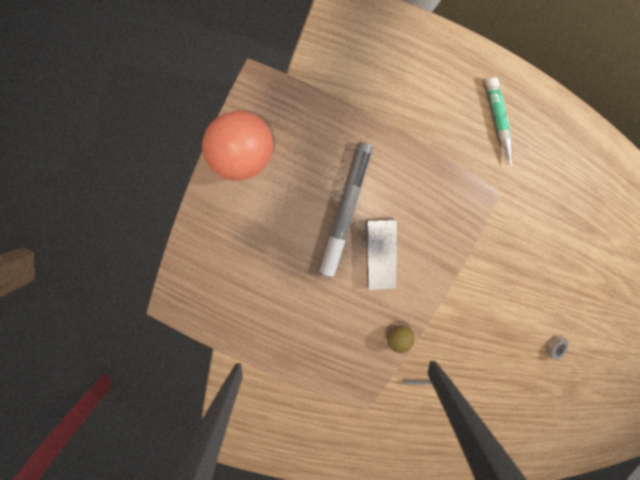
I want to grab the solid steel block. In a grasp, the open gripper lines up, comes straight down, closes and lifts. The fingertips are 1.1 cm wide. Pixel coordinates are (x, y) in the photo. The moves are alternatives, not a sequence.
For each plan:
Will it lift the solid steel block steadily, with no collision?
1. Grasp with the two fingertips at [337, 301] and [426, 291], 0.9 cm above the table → No.
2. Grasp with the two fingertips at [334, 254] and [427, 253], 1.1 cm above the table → No.
